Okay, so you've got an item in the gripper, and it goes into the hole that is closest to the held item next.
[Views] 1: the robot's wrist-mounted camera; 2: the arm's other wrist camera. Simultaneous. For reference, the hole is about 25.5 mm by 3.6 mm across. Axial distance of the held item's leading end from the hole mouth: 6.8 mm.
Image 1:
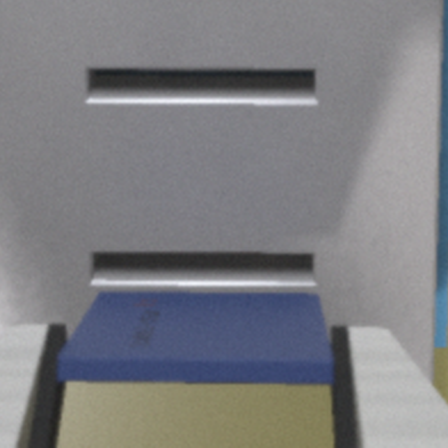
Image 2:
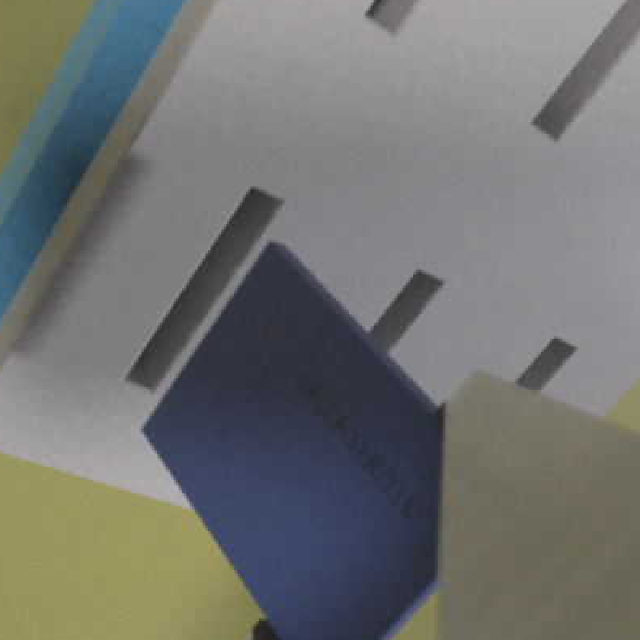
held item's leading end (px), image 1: [209, 301]
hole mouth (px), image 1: [202, 268]
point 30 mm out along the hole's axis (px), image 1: [191, 442]
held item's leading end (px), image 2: [208, 339]
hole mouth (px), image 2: [199, 295]
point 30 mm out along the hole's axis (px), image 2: [280, 501]
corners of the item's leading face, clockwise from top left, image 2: [268, 239], [283, 243], [154, 429], [139, 428]
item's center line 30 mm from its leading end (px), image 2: [401, 584]
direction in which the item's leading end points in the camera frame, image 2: [-0.51, -0.63, 0.59]
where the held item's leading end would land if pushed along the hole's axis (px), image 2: [194, 302]
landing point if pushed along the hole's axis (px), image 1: [210, 268]

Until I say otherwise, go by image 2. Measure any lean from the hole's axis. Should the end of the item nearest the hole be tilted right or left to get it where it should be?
right

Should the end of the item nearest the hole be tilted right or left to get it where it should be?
right

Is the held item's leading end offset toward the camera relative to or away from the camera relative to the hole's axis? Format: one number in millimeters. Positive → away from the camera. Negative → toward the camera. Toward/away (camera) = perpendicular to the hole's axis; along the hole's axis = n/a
0.6

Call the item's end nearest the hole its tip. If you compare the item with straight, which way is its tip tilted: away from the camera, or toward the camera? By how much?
Toward the camera, 16 degrees

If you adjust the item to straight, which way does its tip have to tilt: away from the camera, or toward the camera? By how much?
Away from the camera, 16 degrees

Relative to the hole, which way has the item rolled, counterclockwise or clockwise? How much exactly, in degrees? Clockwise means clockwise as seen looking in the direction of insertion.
0°

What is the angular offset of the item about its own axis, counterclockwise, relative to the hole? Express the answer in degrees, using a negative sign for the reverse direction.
0

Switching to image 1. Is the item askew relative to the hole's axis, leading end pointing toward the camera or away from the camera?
away

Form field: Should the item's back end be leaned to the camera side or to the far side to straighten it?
The back end should be leaned 21° to the far side.
